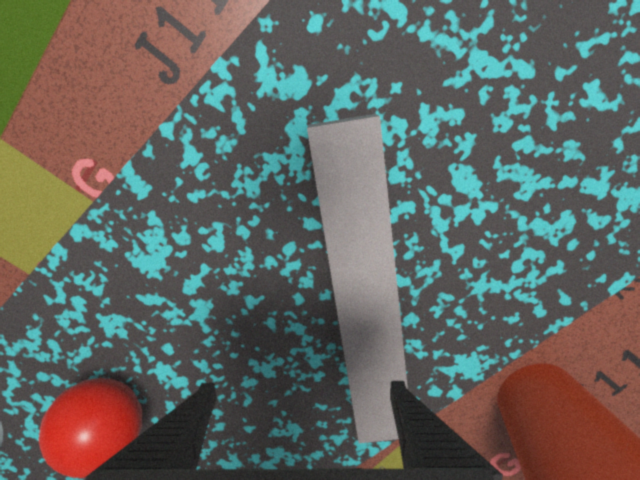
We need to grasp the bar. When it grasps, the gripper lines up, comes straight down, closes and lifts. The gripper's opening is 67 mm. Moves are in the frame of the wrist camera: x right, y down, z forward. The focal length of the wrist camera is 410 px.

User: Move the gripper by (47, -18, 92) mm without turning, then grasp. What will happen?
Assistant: The fingers miss it, and close on air.
